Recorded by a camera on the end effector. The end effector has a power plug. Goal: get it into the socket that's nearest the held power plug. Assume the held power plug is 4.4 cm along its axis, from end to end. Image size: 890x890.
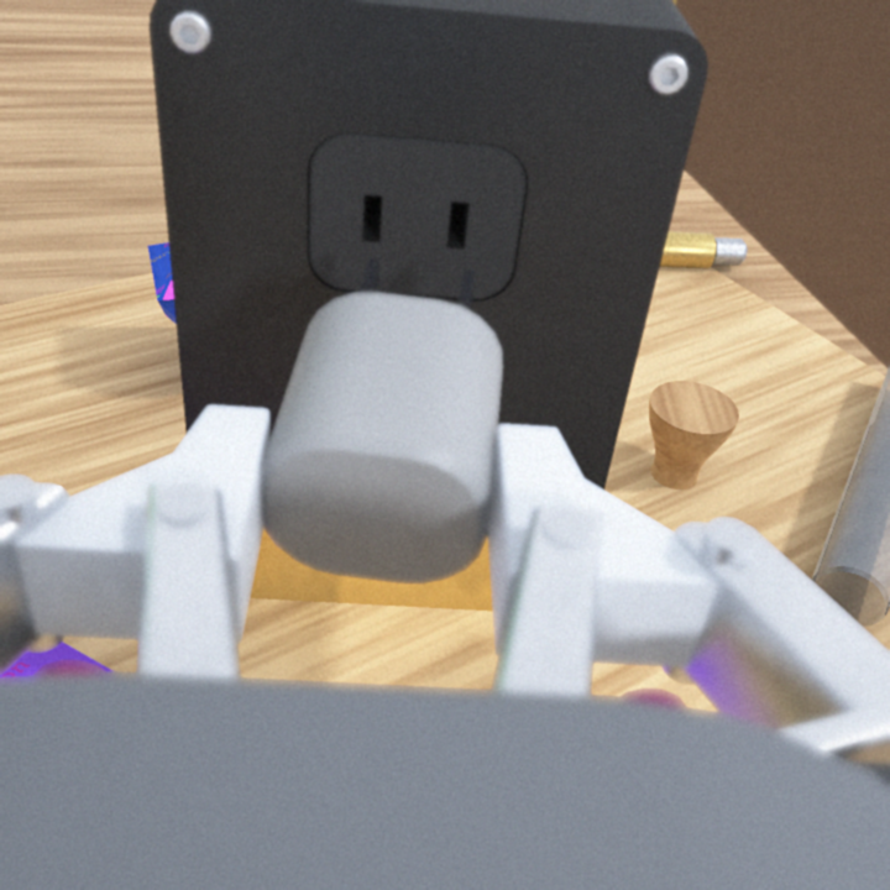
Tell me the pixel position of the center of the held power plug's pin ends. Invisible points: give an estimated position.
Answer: (420, 282)
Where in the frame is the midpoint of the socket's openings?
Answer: (415, 222)
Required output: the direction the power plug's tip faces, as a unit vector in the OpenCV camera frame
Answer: [0.09, -0.67, 0.74]
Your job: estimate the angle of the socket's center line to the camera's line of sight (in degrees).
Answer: 26.2
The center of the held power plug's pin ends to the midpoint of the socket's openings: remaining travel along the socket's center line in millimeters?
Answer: 16.9 mm
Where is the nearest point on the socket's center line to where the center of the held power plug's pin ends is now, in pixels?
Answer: (413, 279)
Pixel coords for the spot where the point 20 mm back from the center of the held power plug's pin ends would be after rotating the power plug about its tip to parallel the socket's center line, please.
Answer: (418, 366)
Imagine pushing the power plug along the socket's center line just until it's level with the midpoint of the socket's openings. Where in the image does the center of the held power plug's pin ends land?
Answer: (421, 225)
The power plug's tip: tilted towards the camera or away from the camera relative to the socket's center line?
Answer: towards
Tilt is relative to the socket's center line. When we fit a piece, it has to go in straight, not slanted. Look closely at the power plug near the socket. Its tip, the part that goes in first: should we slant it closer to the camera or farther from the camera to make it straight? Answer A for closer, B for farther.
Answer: B
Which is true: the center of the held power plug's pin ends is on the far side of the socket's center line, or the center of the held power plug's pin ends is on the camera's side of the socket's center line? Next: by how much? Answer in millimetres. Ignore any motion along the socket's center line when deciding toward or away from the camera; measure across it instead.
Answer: 0.5 mm to the far side
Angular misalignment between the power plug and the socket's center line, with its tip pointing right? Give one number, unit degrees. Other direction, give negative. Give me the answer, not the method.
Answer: 5.8
